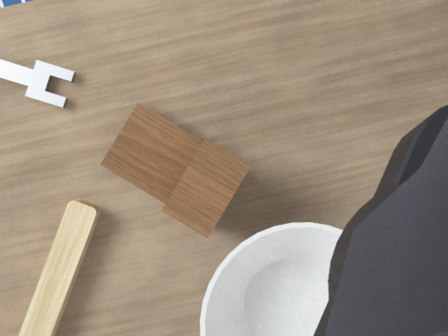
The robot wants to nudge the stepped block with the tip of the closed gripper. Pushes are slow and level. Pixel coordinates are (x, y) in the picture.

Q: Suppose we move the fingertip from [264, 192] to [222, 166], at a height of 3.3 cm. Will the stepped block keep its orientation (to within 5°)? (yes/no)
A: no

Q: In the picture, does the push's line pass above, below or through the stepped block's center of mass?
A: Above it

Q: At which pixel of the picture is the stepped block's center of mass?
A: [188, 176]

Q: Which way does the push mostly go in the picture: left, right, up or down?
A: left
